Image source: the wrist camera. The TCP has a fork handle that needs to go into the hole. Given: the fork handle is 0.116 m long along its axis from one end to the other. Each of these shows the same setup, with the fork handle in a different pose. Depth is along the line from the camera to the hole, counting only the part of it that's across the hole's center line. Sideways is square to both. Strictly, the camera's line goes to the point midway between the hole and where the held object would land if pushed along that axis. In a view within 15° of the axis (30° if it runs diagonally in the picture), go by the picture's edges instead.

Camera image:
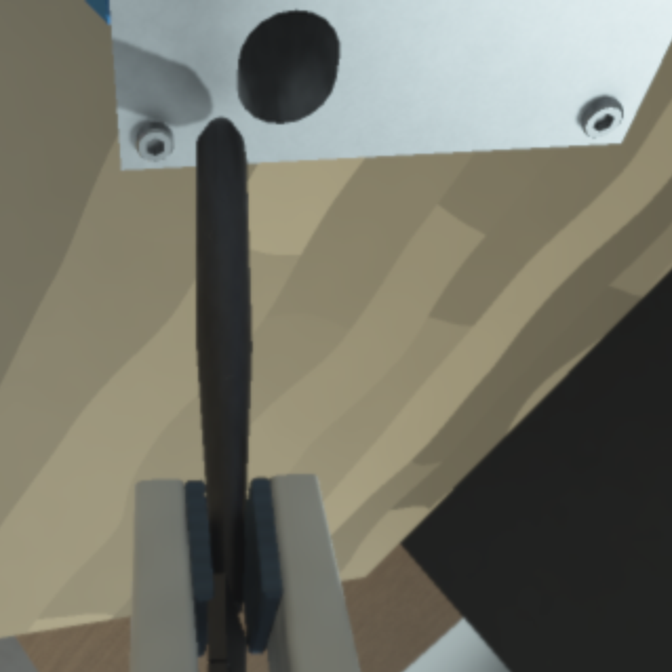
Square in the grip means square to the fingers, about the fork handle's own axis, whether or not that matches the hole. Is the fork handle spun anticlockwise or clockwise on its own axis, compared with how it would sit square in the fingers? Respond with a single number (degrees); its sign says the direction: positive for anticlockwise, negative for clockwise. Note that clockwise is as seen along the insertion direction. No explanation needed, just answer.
+13

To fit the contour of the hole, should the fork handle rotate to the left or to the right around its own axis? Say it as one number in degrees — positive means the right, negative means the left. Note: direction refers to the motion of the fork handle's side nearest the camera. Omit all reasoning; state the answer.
+11

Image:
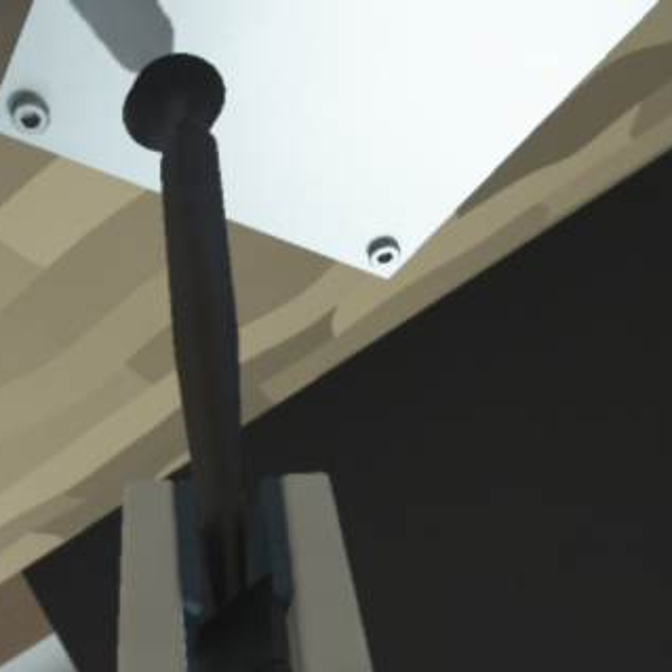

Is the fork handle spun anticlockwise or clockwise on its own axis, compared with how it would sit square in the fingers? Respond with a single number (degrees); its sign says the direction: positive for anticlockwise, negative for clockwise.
-26

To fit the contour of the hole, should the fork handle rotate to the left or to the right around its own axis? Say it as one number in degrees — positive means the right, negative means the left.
0

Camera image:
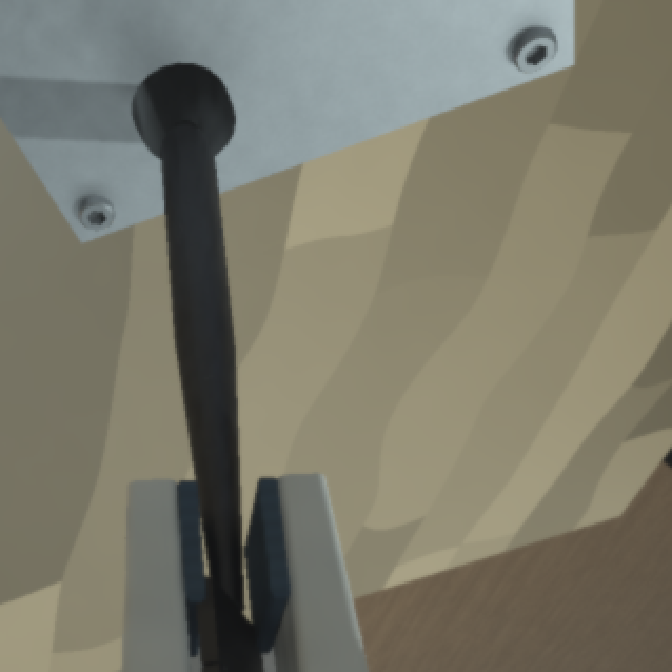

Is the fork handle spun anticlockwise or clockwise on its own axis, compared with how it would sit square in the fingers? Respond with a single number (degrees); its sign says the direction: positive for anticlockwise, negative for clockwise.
+23

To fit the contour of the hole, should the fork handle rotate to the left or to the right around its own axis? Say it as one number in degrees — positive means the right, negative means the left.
0

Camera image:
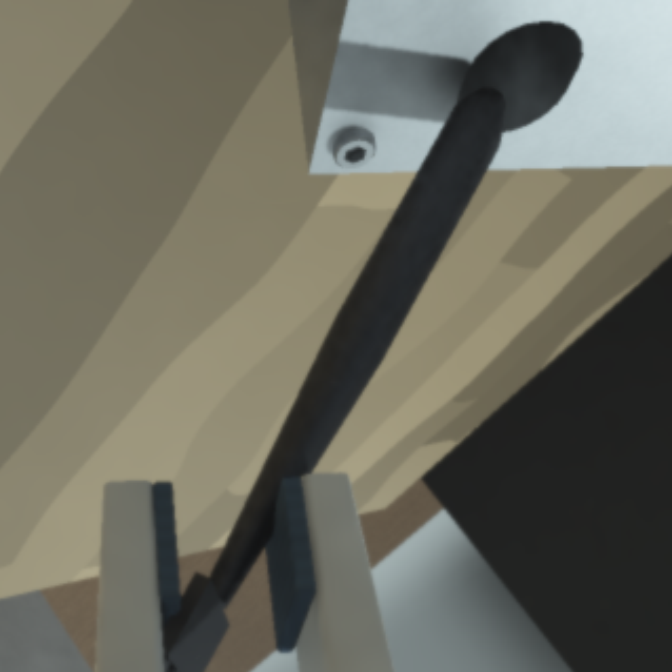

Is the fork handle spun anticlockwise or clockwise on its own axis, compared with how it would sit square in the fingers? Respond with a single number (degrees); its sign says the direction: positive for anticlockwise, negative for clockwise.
+14

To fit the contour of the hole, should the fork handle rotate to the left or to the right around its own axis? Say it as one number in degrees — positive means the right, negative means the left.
+12

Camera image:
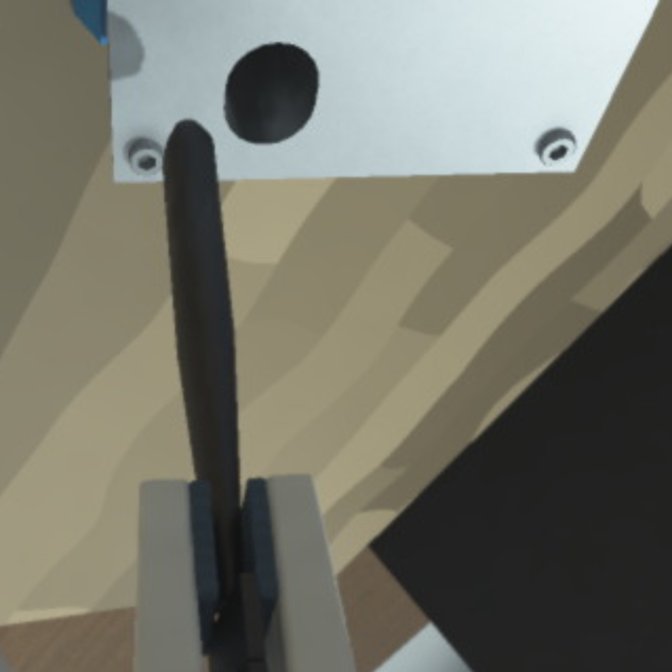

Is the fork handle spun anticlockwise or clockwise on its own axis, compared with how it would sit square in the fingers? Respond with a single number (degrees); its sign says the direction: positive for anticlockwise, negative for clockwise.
-8

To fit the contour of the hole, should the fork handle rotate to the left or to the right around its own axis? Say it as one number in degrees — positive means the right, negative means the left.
-8

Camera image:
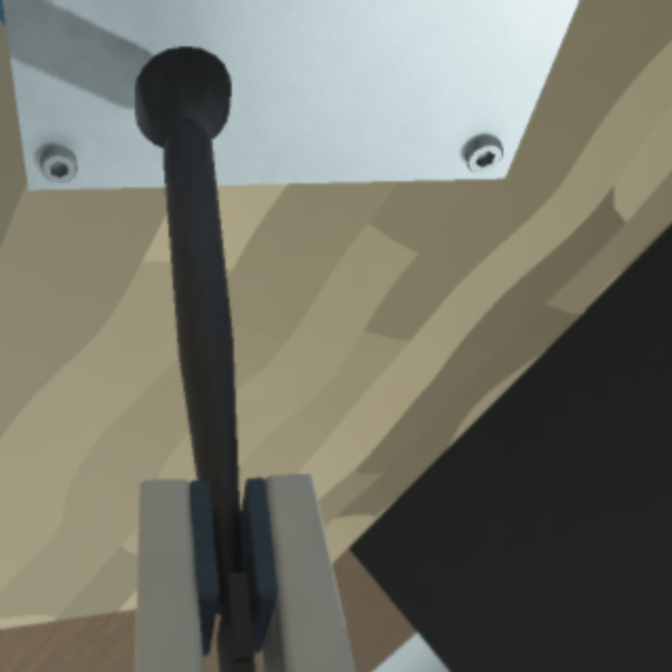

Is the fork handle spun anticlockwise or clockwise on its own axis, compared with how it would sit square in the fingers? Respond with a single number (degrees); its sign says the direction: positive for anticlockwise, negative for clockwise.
0

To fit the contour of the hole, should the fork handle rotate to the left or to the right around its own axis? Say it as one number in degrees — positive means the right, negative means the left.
0

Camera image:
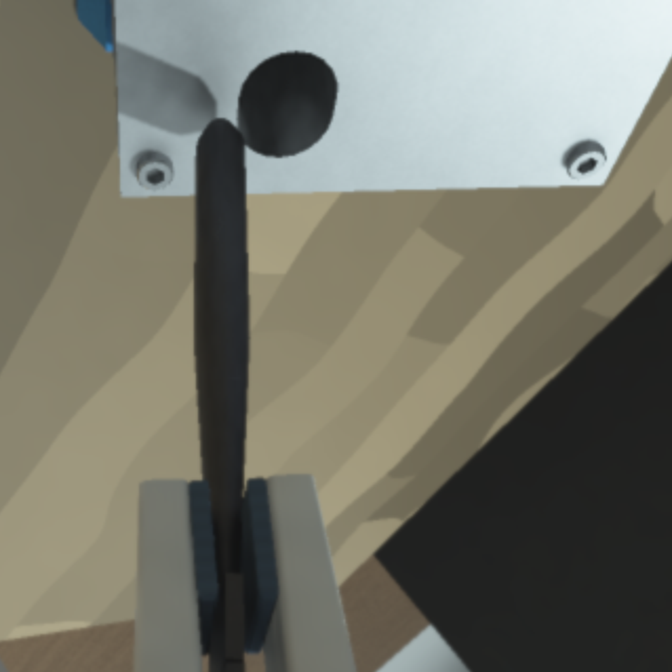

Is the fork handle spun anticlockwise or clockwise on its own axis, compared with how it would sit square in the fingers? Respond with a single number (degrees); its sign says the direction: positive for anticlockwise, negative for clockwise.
-2

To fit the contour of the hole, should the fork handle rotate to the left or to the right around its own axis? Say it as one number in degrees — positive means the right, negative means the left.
-2

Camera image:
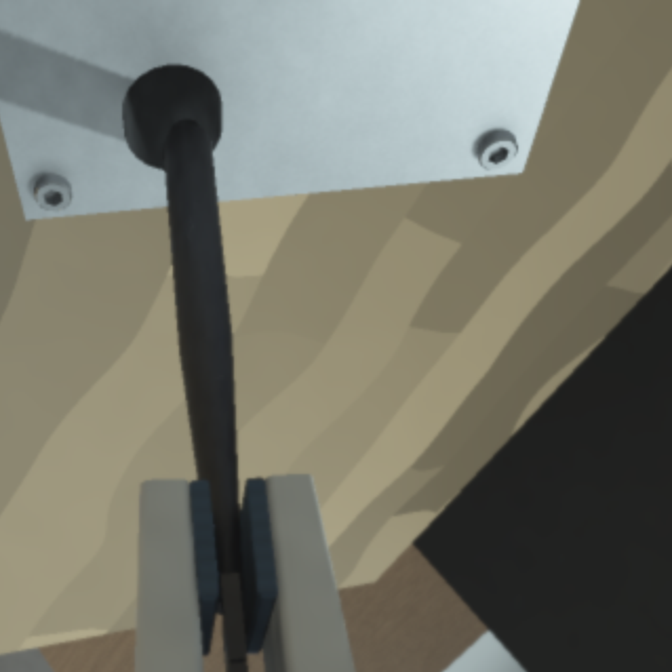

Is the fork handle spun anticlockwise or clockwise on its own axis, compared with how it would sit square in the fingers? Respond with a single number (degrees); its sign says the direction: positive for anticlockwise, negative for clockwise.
+5

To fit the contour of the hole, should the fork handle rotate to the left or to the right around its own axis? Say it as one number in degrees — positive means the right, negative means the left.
0
